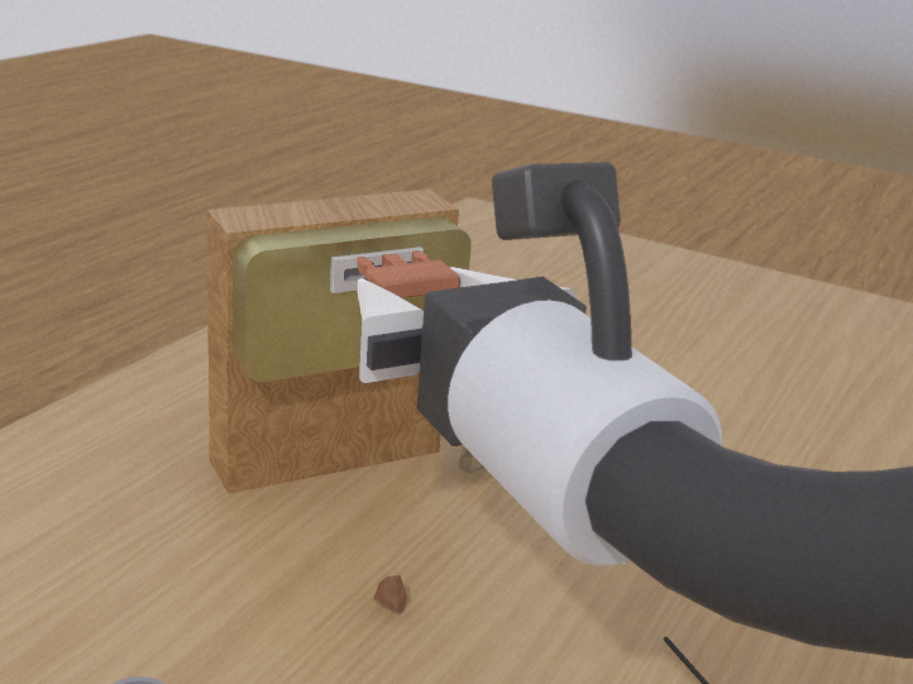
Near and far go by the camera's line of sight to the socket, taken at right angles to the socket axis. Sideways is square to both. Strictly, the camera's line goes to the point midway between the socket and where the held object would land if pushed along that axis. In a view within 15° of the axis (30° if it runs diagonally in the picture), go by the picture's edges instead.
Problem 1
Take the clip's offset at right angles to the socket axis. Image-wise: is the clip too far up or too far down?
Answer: Too far up
